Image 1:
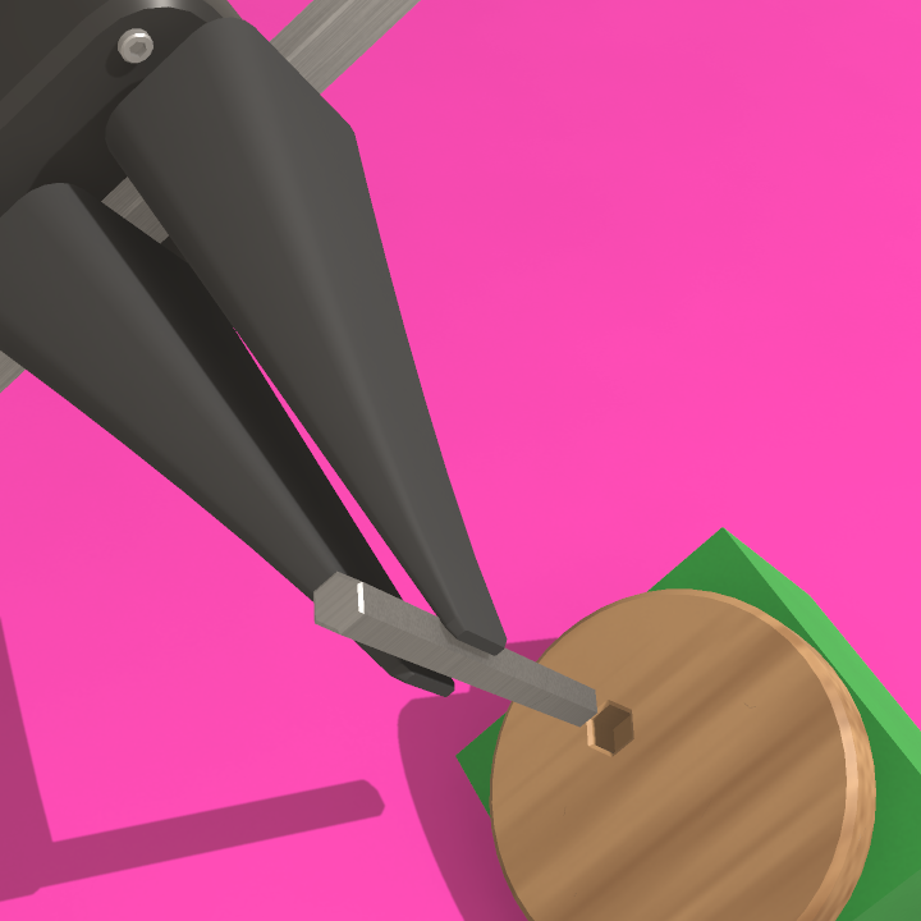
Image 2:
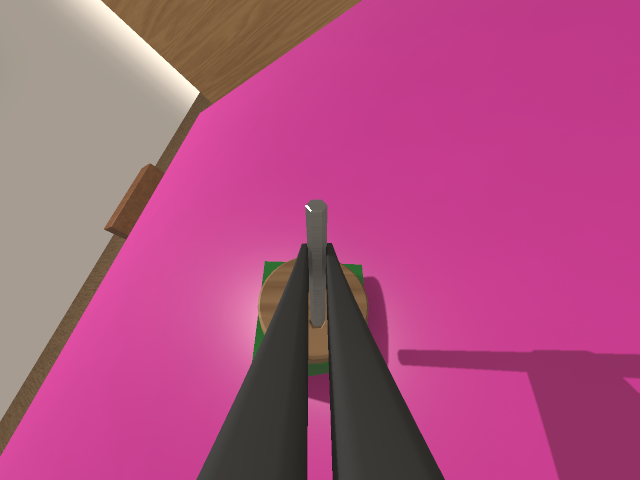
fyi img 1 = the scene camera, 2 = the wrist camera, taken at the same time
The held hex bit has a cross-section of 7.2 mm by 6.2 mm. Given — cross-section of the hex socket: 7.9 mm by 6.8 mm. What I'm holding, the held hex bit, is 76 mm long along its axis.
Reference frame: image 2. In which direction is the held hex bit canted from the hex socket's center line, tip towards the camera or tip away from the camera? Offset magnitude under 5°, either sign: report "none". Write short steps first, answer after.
If it were straight, the held hex bit would be seen about 21° from end-on
It's seen about 28° from end-on
Its tail end leans 28 - 21 = 7° away from the camera, so its tip points towards the camera
So: towards

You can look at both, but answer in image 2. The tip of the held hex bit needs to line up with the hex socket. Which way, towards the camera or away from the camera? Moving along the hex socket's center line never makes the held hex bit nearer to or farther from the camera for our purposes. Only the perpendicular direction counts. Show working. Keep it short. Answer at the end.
Image 2: tip at (317, 320), hex socket at (317, 321)
Image 1: tip at (578, 704), hex socket at (609, 728)
Let g be the gap along the axis, d the offset away from image 2's camera, and s the offset to the right in image 2
s ≈ 0.4 mm
In image 2 it looks 0.3 mm out along the axis: 0.36 g + 0.93 d = 0.3
In image 1 it looks 5.8 mm out along the axis: 0.47 g - 0.68 d + 0.56 s = 5.8
Solving: g = 7.9 mm, d = -2.7 mm
So: away

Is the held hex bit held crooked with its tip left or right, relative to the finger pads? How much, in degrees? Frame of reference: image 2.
0°

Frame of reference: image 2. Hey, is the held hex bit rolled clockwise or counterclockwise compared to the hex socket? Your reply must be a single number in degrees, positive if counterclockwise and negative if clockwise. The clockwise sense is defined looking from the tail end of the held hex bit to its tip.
1

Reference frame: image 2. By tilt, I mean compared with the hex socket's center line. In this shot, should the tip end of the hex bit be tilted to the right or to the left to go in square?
It should be tilted to the left.

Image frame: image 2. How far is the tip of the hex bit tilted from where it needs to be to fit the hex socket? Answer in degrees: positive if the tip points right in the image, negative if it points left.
+5°
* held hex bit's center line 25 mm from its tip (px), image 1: (516, 678)
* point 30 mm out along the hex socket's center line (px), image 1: (516, 688)
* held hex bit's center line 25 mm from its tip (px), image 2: (317, 293)
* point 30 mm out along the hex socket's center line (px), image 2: (320, 296)
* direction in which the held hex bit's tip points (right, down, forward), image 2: [-0.01, 0.68, 0.73]
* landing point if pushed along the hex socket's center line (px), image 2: (317, 326)
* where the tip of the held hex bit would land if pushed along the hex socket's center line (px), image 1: (601, 714)

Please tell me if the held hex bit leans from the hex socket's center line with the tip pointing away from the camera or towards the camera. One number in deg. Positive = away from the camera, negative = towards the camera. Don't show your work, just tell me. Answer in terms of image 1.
8

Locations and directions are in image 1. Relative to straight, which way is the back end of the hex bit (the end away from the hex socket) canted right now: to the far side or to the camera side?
Camera side
